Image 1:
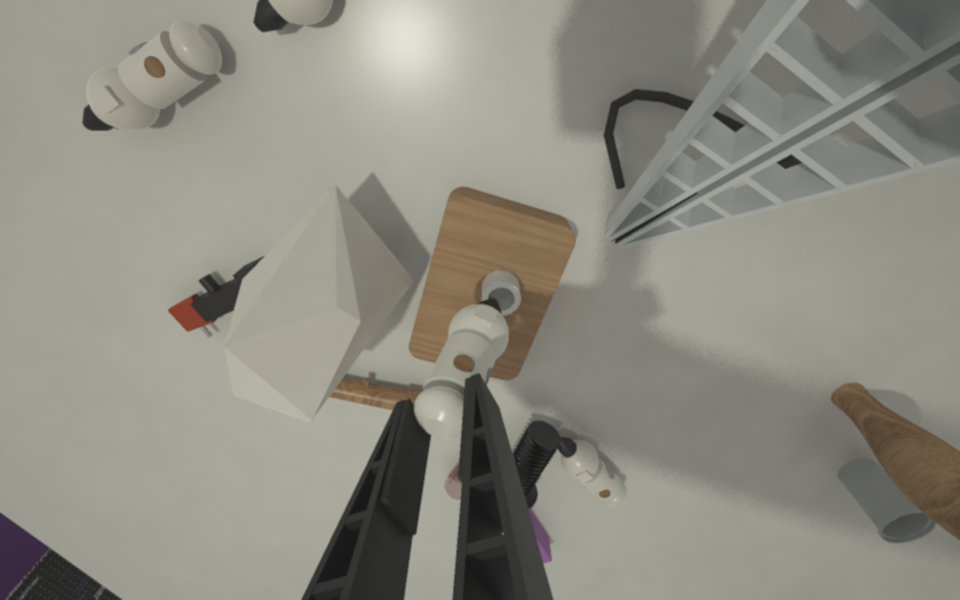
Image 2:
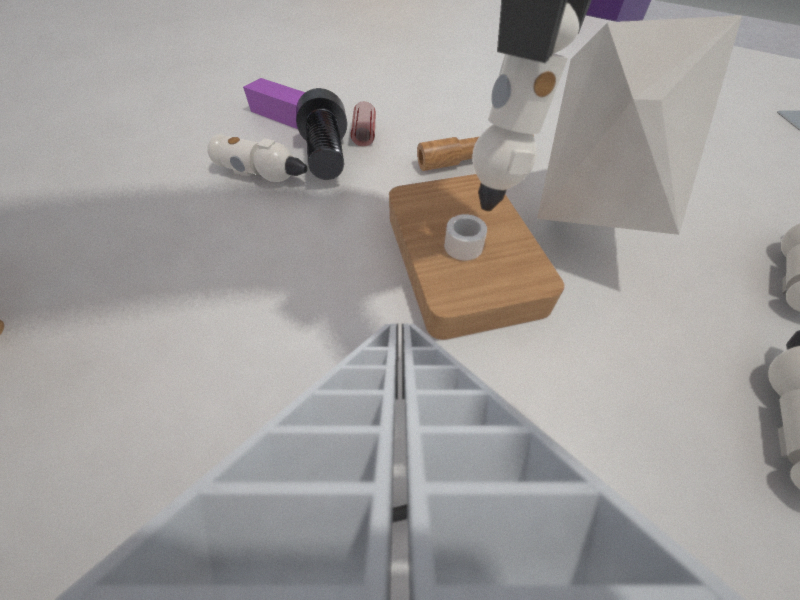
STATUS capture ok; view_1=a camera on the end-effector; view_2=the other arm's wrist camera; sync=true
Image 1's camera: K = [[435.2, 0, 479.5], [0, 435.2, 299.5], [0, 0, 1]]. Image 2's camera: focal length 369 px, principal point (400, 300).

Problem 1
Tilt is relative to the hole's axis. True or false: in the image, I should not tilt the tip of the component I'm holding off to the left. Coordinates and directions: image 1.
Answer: False
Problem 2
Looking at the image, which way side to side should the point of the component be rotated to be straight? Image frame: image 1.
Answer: Left
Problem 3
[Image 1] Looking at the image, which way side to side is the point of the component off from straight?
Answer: Right
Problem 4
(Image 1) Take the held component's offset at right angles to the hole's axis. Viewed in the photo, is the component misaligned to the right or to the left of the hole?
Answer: Left
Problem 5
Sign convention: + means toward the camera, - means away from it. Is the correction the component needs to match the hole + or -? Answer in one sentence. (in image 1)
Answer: The correction is -.
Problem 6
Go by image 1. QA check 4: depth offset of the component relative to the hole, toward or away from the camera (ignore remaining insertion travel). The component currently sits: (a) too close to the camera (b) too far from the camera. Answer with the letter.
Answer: a
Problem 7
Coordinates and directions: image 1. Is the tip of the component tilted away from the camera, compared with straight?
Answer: No
